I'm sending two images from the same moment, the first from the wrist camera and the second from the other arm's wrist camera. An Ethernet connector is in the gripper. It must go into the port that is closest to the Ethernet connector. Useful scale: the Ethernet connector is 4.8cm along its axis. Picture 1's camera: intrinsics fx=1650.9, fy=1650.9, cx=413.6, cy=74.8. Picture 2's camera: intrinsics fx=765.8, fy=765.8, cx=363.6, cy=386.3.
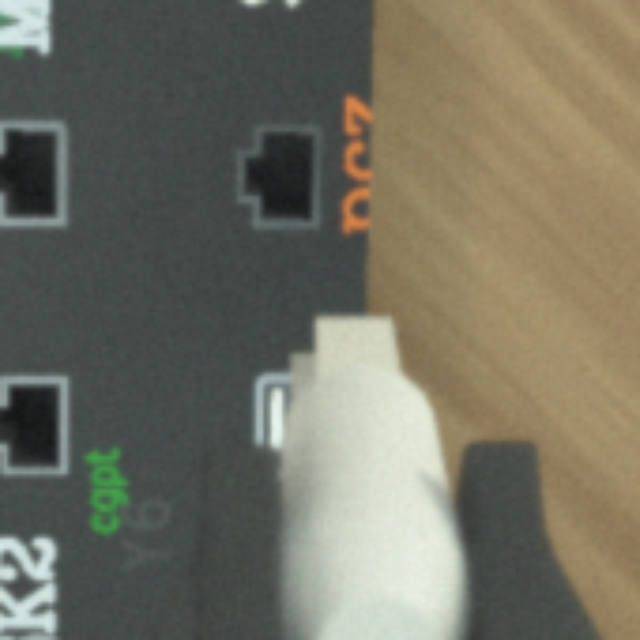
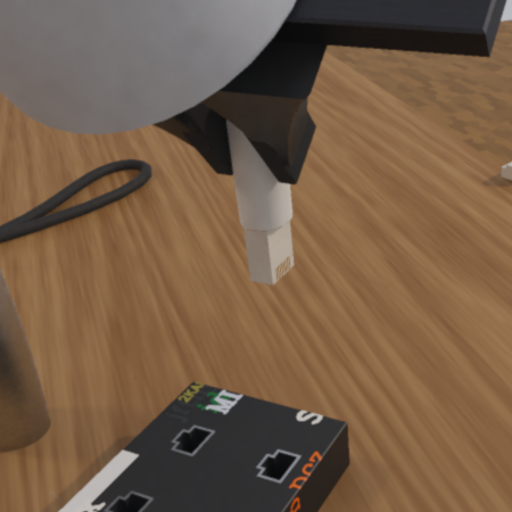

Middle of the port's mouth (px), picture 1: (287, 176)
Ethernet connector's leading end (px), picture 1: (353, 379)
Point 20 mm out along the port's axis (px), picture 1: (285, 216)
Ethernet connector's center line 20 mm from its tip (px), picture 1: (361, 471)
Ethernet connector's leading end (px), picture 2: (272, 273)
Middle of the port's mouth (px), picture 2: (279, 465)
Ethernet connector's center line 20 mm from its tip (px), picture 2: (264, 201)
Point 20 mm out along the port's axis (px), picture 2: (273, 417)
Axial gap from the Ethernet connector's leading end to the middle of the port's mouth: 71.7 mm
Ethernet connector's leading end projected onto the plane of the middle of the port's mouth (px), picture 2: (295, 473)
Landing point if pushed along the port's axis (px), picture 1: (335, 185)
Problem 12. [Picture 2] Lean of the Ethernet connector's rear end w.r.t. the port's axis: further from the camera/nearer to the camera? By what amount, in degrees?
0 deg
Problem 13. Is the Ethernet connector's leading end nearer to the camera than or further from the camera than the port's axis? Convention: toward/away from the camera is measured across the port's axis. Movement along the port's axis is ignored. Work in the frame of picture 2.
Nearer
